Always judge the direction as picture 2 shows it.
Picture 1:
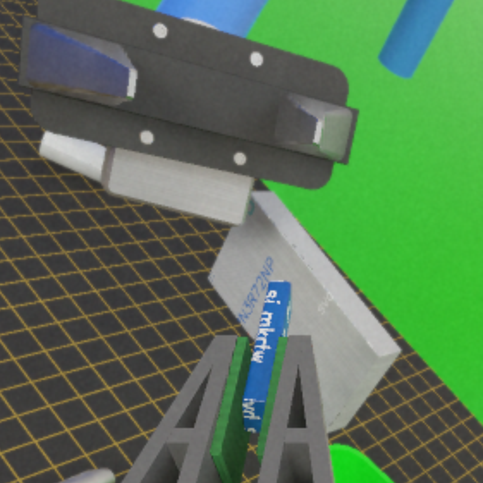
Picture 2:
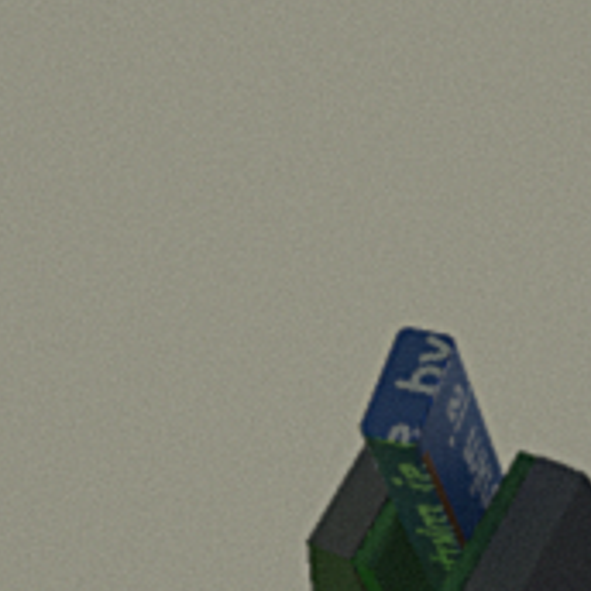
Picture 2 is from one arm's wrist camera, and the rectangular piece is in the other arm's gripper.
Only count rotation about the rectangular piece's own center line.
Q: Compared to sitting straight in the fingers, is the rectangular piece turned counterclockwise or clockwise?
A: counterclockwise
